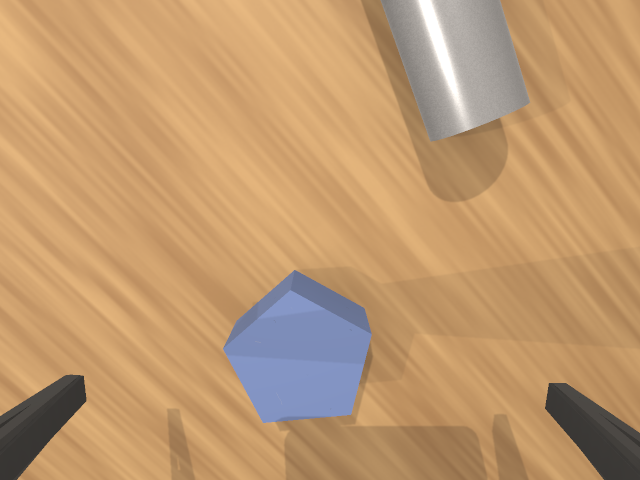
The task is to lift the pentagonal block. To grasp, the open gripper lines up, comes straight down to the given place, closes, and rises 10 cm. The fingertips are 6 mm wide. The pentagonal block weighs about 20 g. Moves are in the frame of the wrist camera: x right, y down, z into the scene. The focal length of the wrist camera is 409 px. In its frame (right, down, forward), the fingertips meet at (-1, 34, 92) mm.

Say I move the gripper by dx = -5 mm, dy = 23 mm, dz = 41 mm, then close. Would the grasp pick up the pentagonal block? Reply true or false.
false

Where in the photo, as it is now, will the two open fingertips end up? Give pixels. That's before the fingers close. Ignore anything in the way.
(142, 412) and (461, 417)

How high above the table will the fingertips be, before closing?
6 mm
